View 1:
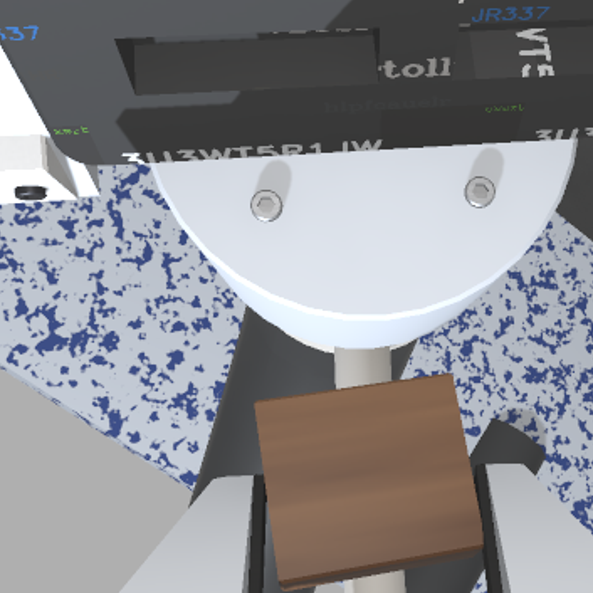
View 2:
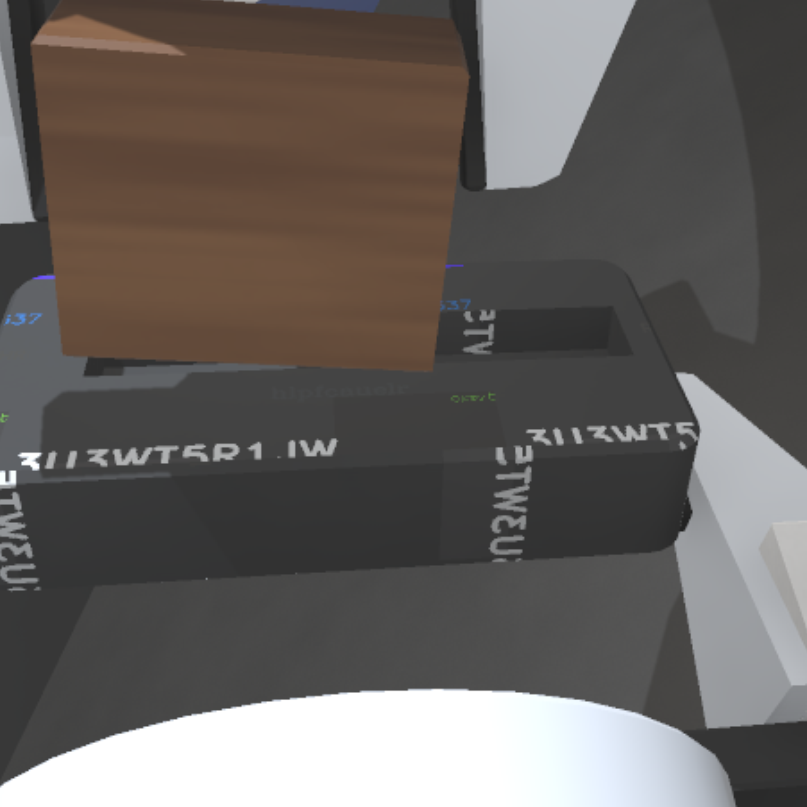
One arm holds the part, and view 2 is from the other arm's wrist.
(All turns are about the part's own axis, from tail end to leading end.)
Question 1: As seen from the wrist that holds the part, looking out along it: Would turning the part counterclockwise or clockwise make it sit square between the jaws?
Counterclockwise
